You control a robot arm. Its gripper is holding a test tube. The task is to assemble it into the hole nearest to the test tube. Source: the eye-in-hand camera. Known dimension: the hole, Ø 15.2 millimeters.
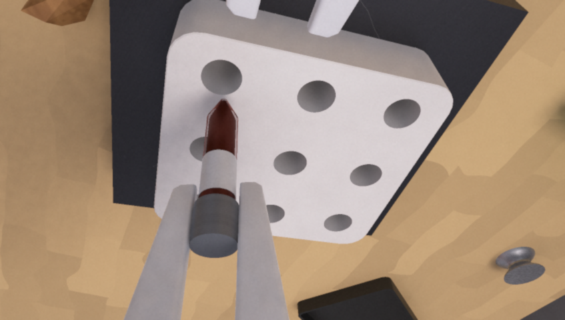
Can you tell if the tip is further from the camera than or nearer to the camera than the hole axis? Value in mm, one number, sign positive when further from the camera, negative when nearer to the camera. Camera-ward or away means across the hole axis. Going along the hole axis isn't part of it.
+8
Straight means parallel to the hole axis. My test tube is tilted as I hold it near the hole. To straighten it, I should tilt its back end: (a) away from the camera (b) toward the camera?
b
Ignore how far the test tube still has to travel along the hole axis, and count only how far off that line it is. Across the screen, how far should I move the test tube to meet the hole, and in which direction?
2 mm to the left
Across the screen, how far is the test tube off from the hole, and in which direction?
2 mm to the right
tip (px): (223, 101)
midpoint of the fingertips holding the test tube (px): (218, 187)
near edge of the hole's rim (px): (223, 59)
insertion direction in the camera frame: [-0.05, -0.69, 0.72]
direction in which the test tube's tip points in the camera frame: [-0.05, -0.75, 0.66]
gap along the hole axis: 4 mm
